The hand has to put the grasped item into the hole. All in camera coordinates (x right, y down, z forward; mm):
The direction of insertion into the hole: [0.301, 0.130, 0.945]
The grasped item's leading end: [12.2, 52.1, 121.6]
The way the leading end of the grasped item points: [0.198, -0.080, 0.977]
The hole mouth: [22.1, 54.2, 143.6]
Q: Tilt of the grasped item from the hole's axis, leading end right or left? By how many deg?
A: left, 6°

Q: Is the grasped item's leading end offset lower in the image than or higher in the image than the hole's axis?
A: lower

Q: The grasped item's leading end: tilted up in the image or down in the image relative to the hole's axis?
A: up

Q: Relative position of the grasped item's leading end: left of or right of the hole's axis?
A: left
